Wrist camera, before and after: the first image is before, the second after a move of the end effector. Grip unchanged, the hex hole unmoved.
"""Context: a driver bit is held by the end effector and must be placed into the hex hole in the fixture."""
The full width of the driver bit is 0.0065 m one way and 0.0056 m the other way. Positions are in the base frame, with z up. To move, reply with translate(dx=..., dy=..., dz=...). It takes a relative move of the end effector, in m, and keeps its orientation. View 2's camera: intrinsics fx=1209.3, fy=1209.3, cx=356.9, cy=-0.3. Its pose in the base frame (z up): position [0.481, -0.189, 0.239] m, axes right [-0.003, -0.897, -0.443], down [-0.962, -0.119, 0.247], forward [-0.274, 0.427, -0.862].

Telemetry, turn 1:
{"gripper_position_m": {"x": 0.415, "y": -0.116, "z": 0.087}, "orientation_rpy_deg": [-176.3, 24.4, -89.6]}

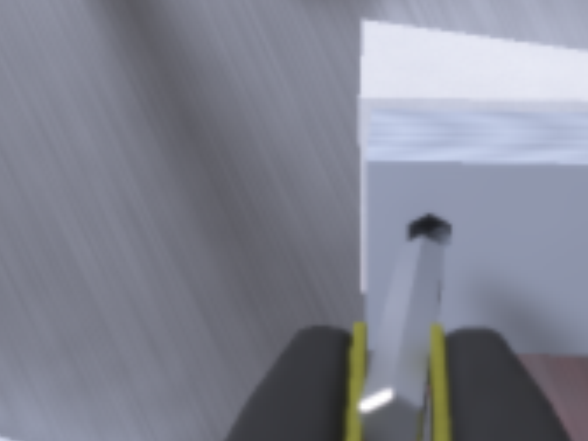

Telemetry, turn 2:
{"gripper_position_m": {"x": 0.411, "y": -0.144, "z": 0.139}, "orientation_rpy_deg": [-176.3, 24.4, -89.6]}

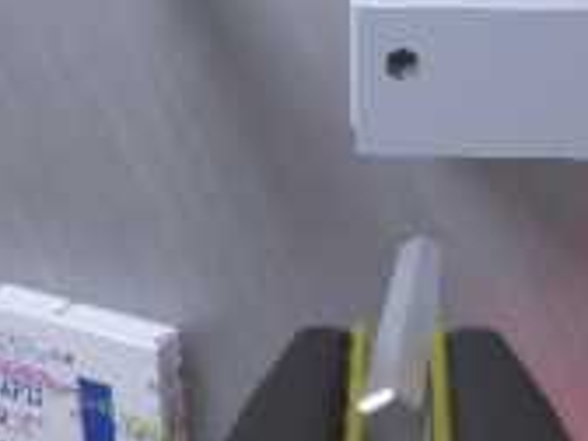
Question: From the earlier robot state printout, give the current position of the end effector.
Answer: {"x": 0.411, "y": -0.144, "z": 0.139}

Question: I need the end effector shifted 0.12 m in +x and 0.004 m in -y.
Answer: translate(dx=0.120, dy=-0.004, dz=0.000)

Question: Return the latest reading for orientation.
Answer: [-176.3, 24.4, -89.6]
